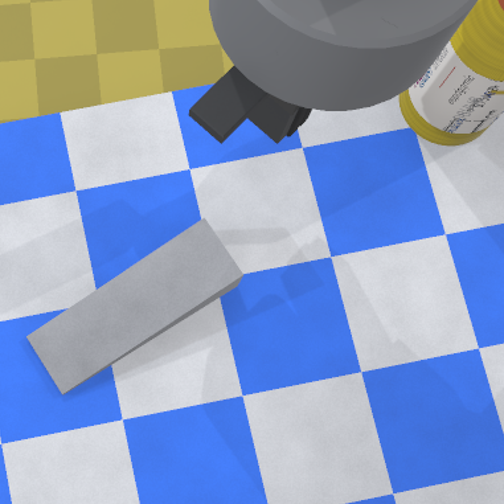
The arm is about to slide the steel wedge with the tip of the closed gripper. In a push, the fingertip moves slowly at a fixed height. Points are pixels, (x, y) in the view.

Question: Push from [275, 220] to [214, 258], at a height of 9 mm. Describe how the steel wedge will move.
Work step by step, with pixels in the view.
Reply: In the view, it goes mostly left.
The center of mass is at [155, 294].
The push's line passes through the center of mass.
Pushing left, through the center of mass, slides it with almost no turn.
Answer: It slides along with almost no turn.
